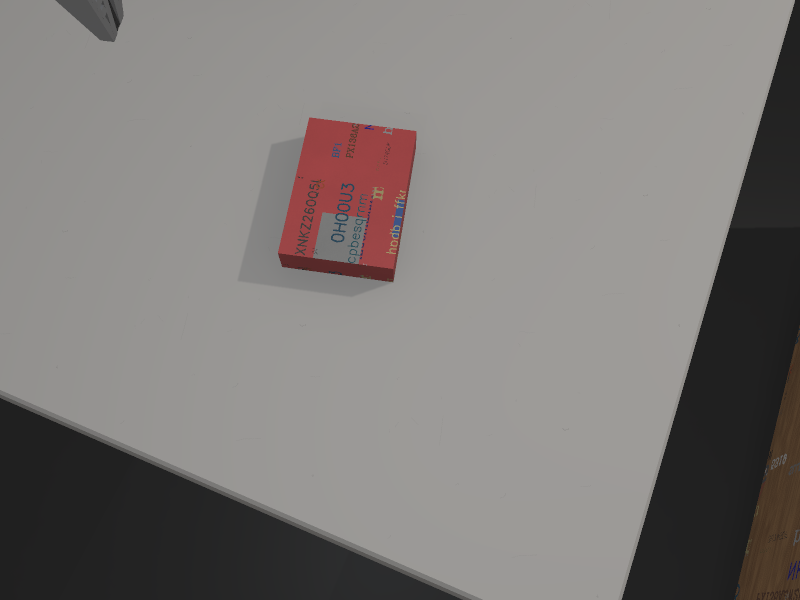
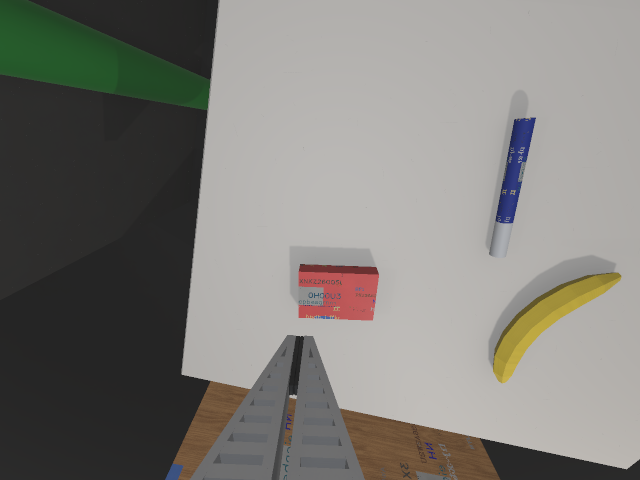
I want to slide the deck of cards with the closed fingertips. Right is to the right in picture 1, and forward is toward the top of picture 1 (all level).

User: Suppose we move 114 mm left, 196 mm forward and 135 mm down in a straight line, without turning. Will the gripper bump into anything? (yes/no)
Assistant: no
